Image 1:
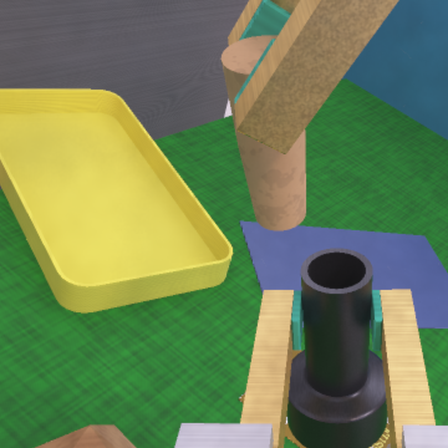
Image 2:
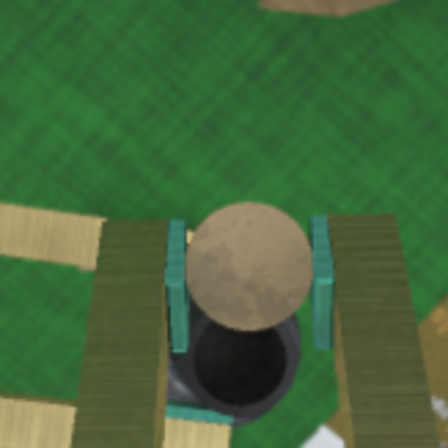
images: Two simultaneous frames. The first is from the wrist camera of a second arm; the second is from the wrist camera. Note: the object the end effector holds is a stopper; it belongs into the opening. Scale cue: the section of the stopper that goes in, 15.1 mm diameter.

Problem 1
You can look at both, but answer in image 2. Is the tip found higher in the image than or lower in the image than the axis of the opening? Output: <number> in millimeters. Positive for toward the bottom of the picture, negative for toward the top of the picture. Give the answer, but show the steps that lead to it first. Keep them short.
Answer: Tip at (249, 277), opening at (240, 359)
Gap along the axis ≈ 20.2 mm
Pushed straight in, it lands at (236, 276)
Its miss has a component of 82.7 px toward the top of the picture
Scale that way ≈ 5.86 px/mm
Offset = 82.7 / 5.86 = 14.1 mm
Answer: -14.1

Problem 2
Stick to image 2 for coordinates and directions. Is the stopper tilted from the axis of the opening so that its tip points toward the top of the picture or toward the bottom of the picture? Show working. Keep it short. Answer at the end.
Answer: Tip at (249, 277)
30 mm back along its center line: (249, 269)
If it were straight, that would be at (274, 278)
The difference has a component of 8.6 px toward the top of the picture
At about 7.49 px/mm, that's 8.6 / 7.49 = 1.1 mm
Its back end leans asin(1.1 / 30) = 2° that way, so its tip points toward the bottom of the picture
Answer: down

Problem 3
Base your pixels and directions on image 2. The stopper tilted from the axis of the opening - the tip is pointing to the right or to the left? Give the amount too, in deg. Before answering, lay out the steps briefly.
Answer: Tip at (249, 277)
30 mm back along its center line: (249, 269)
If it were straight, that would be at (274, 278)
The difference has a component of 25.5 px to the left
At about 7.5 px/mm, that's 25.5 / 7.5 = 3.4 mm
Its back end leans asin(3.4 / 30) = 7° that way, so its tip points to the right
Answer: right, 7°
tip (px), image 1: (280, 213)
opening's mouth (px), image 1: (336, 269)
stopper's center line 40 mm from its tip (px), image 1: (262, 60)
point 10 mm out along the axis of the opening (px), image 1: (336, 240)
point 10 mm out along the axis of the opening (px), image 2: (246, 363)
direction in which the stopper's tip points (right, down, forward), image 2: [0.06, 0.08, 0.99]
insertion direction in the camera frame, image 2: [-0.05, 0.05, 1.00]
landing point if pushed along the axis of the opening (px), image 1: (285, 276)

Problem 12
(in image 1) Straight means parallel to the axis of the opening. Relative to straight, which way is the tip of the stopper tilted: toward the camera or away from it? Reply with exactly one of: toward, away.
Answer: away

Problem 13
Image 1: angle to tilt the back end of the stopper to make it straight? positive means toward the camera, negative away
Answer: -7°

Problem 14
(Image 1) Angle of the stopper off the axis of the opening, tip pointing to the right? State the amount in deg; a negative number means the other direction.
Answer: 2

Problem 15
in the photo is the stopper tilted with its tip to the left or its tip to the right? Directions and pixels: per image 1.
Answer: right
